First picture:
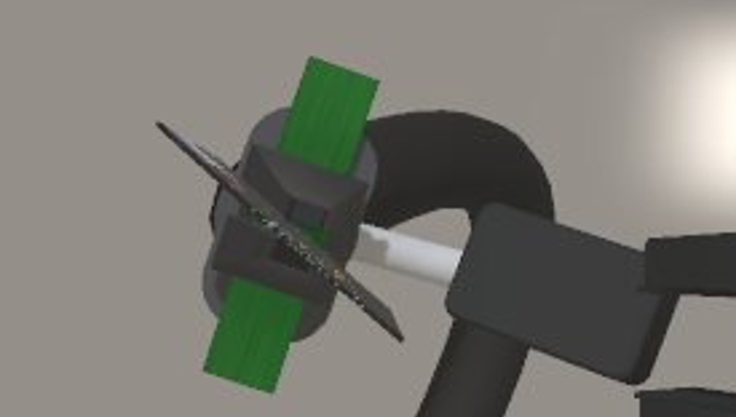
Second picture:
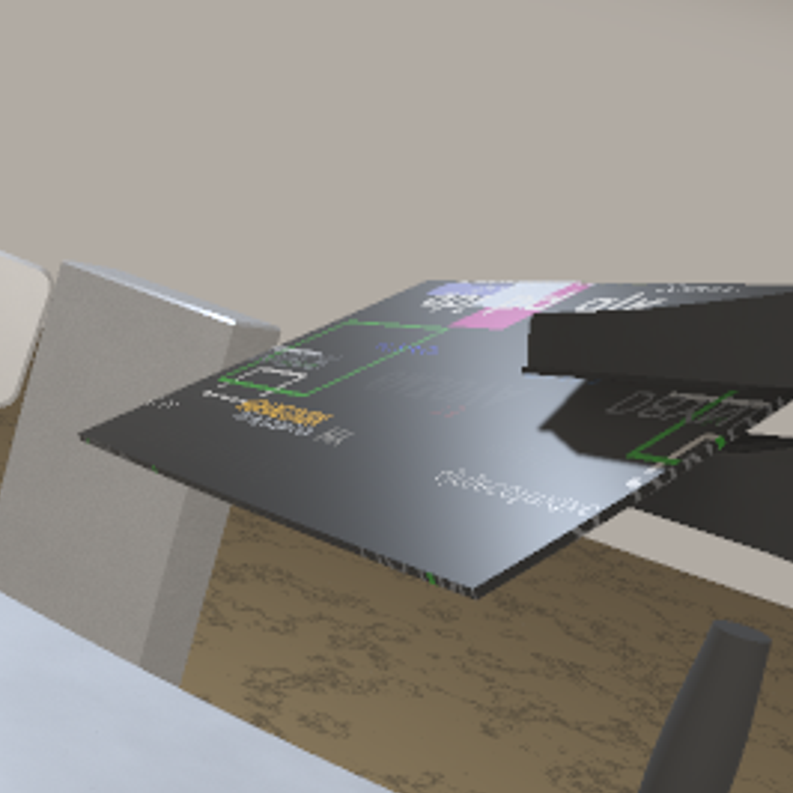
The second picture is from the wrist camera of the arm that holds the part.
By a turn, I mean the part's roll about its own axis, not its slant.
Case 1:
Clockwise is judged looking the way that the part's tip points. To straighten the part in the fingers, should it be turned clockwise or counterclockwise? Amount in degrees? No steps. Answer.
22° clockwise

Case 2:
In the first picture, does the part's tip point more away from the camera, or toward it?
Toward

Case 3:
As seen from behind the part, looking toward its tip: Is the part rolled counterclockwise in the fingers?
Yes
